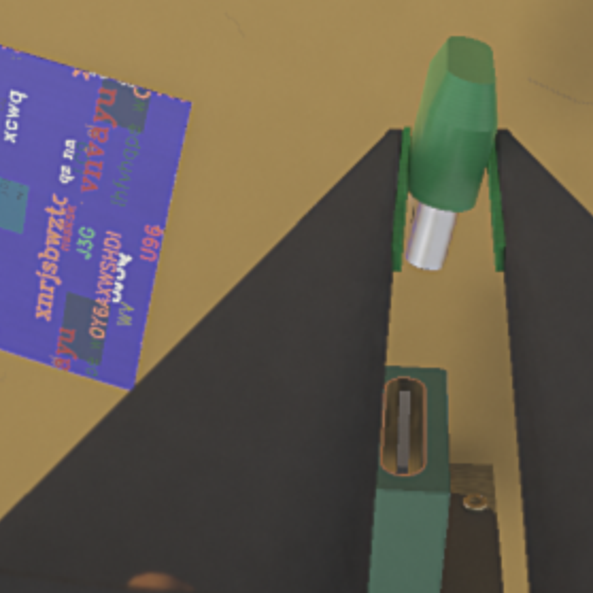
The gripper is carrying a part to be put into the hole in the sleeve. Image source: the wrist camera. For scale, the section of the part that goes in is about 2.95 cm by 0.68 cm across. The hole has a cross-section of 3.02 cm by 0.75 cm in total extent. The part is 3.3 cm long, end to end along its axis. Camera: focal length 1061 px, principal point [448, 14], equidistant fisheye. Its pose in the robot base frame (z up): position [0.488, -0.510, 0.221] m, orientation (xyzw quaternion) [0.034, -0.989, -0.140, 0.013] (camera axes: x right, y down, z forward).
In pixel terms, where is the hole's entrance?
[404, 423]
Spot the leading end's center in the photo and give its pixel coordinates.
[426, 228]
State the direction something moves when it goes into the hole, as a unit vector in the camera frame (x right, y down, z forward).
[-0.07, 0.96, 0.28]
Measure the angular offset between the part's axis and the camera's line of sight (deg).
62.7
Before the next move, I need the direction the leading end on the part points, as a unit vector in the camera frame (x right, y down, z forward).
[-0.24, 0.93, 0.27]
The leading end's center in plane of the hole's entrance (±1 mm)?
No
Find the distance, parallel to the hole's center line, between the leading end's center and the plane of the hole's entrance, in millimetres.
40.4 mm
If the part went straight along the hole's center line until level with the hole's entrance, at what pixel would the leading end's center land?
[413, 408]
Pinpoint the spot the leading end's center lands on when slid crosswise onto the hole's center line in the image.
[416, 241]
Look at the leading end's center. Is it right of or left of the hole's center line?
Right
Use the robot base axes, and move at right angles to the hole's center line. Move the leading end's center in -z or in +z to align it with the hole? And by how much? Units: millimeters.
5.0 mm +z
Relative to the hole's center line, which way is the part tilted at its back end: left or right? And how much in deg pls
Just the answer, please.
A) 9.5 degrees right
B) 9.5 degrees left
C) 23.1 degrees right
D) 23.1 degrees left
A
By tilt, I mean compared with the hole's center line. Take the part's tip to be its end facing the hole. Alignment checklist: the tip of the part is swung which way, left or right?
left
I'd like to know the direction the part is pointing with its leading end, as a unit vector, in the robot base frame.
[0.16, 0.99, -0.01]
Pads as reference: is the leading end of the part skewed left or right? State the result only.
Left
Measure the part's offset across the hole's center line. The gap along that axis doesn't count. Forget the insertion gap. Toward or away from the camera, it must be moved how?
Toward the camera
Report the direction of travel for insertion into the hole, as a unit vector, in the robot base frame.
[0.00, 1.00, 0.00]
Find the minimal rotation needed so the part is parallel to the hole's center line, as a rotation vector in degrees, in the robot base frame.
[0, 0, 9]
